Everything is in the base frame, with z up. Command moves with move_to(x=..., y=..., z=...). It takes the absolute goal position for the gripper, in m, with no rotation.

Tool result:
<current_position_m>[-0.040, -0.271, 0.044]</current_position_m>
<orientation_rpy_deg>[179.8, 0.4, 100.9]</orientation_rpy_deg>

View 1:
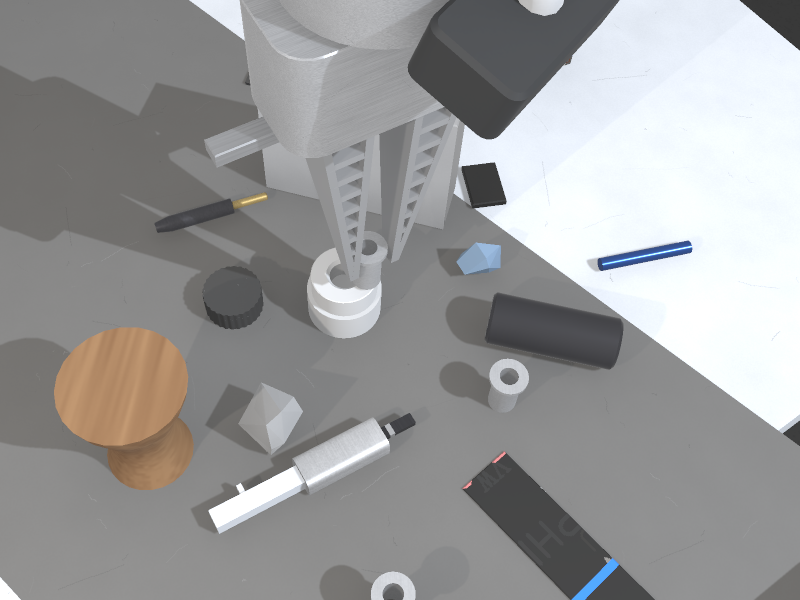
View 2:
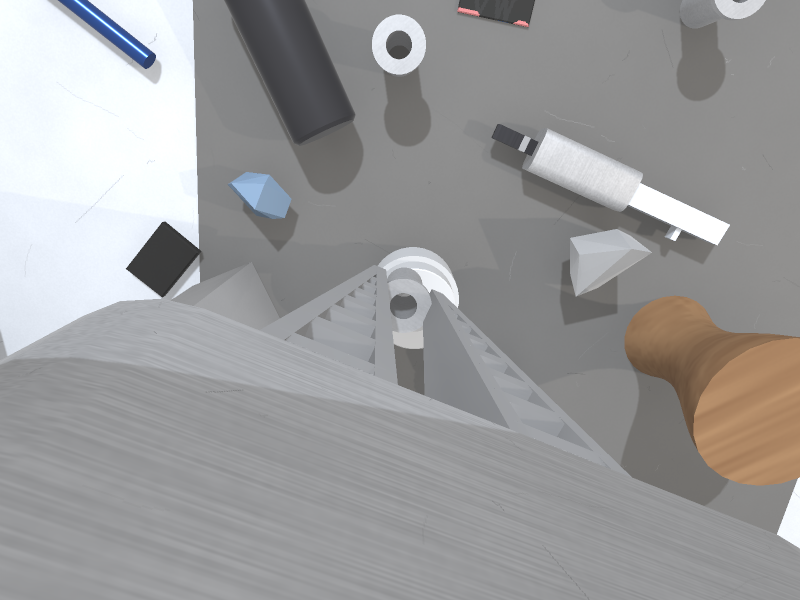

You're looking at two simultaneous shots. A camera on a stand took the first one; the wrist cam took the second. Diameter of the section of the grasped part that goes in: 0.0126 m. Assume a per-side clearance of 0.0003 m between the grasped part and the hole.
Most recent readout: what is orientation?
[179.8, 0.4, 100.9]
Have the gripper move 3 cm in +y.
move_to(x=-0.040, y=-0.241, z=0.044)
